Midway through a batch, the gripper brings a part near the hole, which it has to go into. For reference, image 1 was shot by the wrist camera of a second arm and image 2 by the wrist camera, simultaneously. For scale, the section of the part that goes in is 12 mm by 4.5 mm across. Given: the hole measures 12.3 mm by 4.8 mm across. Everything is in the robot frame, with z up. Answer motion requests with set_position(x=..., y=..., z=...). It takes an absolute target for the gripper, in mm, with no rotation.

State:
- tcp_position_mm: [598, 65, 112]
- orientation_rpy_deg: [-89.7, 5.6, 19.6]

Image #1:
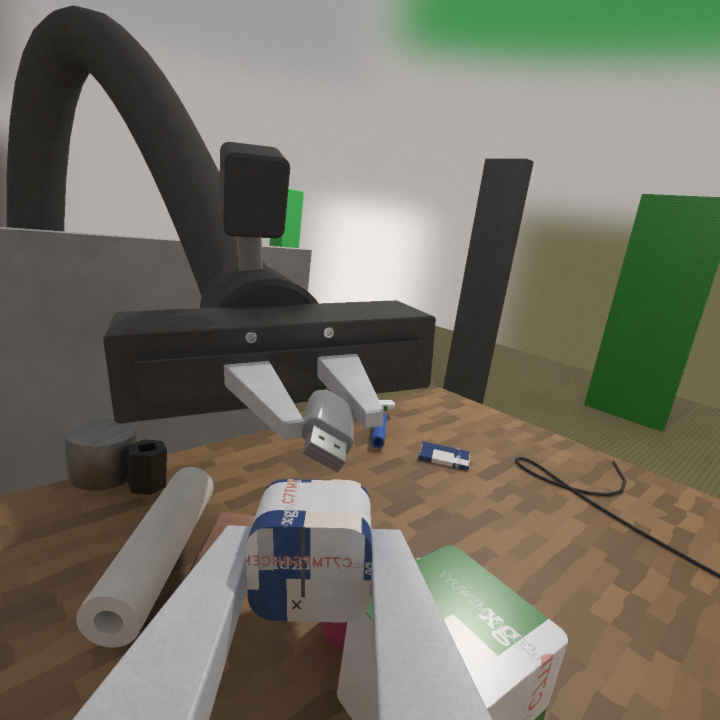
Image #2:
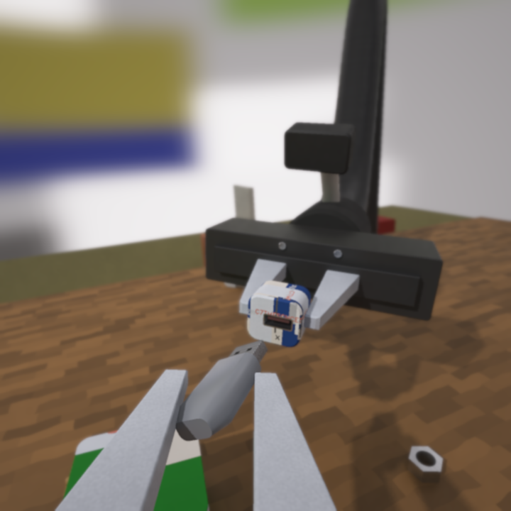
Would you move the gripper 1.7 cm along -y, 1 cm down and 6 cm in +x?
set_position(x=658, y=48, z=102)
